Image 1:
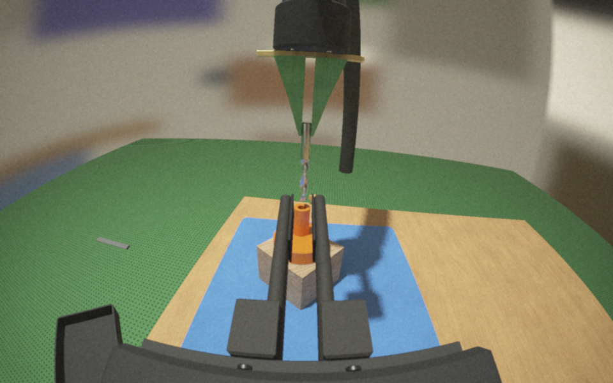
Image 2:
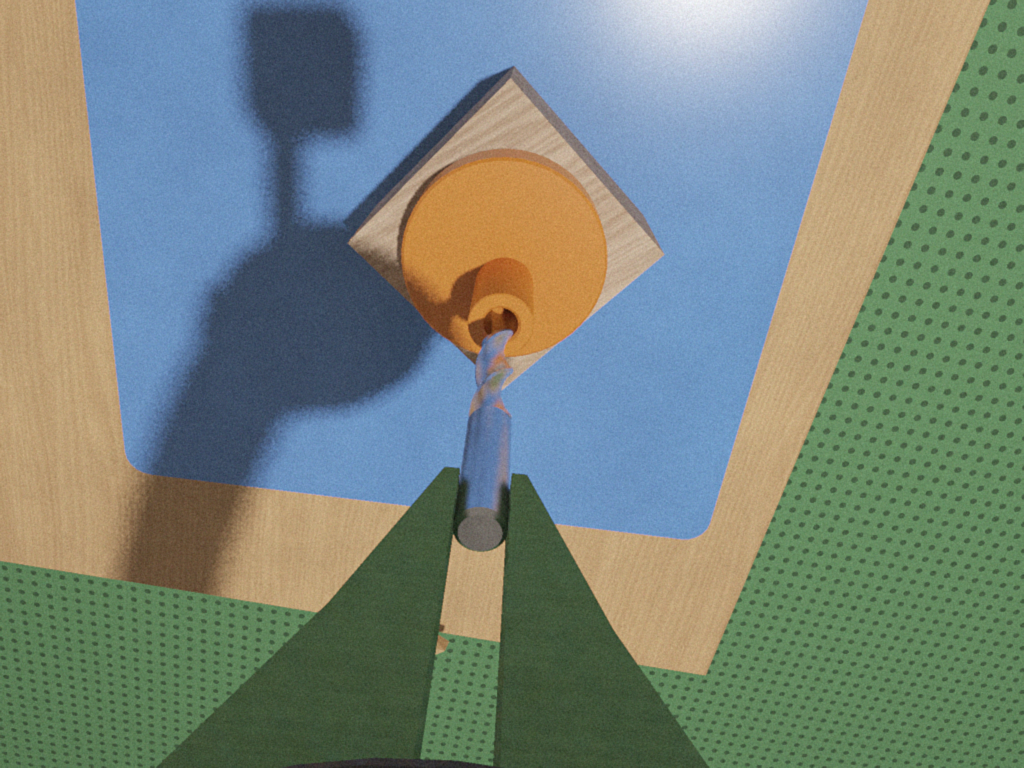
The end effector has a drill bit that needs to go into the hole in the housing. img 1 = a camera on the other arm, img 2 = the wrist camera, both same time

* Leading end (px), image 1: (303, 200)
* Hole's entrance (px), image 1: (302, 206)
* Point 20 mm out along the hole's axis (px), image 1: (302, 191)
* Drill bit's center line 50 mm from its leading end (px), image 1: (304, 159)
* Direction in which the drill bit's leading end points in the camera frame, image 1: [-0.05, 0.91, 0.41]
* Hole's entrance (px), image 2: (500, 325)
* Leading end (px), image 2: (497, 338)
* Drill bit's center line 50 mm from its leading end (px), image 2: (489, 422)
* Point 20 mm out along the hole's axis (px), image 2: (498, 352)
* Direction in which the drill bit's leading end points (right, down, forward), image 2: [0.02, -0.45, 0.89]
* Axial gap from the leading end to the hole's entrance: 8.9 mm
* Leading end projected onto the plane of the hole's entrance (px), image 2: (498, 327)
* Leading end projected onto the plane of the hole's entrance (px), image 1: (302, 206)
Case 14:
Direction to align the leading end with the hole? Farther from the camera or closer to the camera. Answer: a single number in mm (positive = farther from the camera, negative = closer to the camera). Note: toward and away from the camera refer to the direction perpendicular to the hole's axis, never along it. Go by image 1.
-0.7
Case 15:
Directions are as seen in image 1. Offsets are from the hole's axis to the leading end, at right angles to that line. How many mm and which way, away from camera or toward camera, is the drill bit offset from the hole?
0.7 mm away from the camera.
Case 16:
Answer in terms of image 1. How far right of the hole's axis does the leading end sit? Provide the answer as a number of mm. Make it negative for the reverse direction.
0.7
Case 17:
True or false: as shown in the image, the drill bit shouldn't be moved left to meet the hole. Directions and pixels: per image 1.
False
